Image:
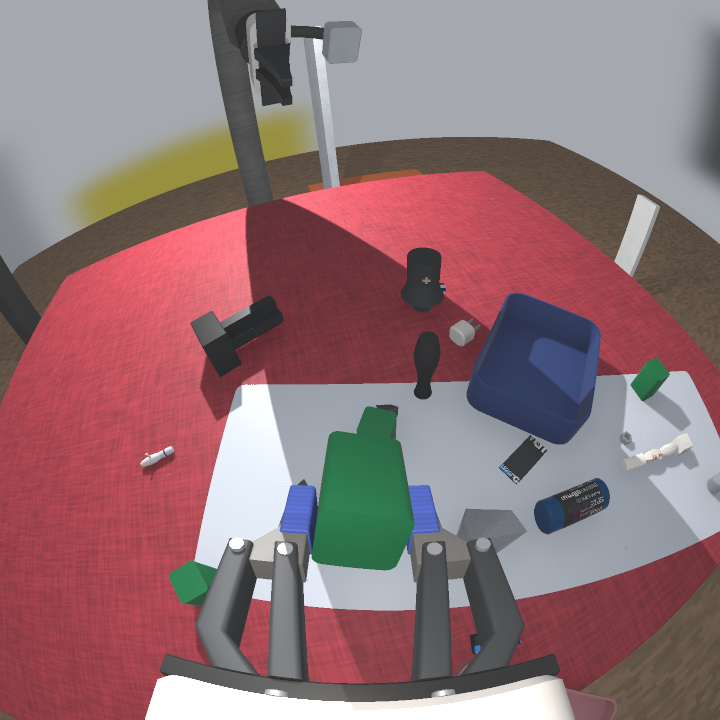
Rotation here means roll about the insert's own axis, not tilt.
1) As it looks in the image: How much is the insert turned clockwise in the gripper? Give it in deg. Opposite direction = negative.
10
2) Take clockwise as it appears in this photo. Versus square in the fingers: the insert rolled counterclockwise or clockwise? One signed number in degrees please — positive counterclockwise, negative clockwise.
-10
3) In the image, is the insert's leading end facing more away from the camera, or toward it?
away
